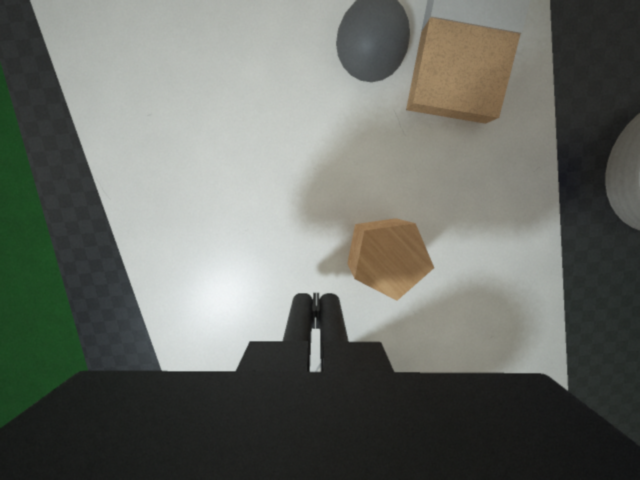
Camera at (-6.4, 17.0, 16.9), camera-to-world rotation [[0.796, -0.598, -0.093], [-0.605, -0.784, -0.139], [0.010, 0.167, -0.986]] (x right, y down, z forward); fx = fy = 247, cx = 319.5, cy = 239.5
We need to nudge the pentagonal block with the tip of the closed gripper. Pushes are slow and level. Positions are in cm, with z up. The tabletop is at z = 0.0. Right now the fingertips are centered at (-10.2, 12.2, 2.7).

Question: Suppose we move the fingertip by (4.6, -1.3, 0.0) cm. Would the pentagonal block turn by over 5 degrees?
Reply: Yes
